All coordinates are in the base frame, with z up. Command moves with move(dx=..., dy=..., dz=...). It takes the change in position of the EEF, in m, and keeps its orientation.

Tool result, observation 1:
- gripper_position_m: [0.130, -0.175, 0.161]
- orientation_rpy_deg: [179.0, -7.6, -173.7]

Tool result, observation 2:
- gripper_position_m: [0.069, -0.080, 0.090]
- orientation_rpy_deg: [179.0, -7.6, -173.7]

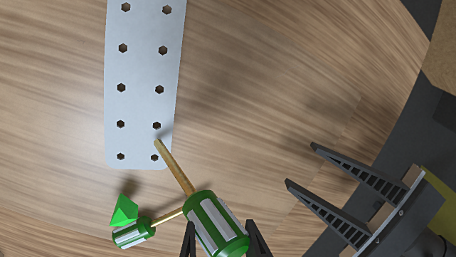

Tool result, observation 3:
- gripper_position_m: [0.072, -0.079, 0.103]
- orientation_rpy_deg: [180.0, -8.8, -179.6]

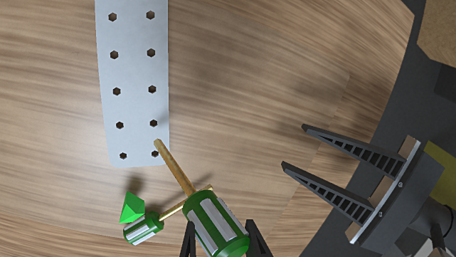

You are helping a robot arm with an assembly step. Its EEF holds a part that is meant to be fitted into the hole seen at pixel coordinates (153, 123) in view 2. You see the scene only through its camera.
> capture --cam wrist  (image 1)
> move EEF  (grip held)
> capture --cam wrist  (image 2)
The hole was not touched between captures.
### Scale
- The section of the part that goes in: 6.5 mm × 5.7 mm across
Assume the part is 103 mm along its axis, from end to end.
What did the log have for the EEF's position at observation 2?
[0.069, -0.080, 0.090]

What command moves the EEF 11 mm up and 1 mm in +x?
move(dx=0.001, dy=0.000, dz=0.011)
